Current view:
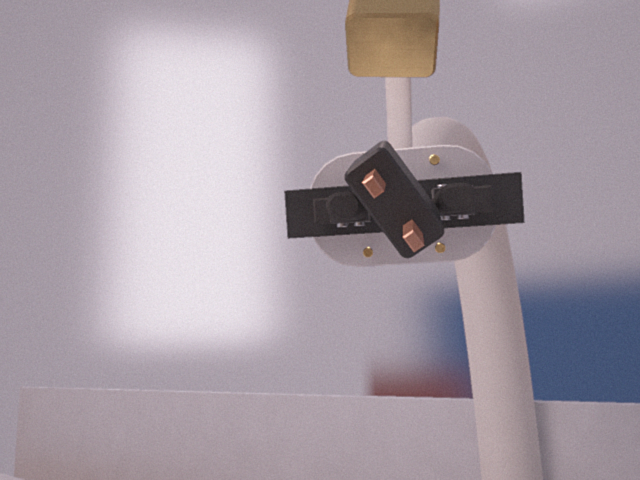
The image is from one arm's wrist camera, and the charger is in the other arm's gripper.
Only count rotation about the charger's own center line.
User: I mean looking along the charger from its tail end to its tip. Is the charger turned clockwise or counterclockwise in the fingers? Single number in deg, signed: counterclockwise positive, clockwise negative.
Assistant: -32
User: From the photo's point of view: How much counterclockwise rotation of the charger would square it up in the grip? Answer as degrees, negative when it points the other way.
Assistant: -32
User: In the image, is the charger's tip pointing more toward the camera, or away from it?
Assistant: Toward
